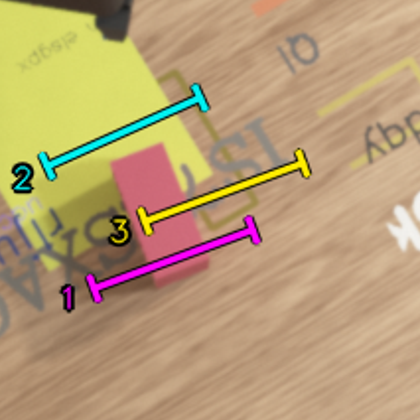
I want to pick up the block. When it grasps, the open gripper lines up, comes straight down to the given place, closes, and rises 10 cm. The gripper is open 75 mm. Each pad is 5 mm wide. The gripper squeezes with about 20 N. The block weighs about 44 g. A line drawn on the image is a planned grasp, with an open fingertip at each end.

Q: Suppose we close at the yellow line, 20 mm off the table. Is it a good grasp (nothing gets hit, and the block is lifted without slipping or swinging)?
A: No.
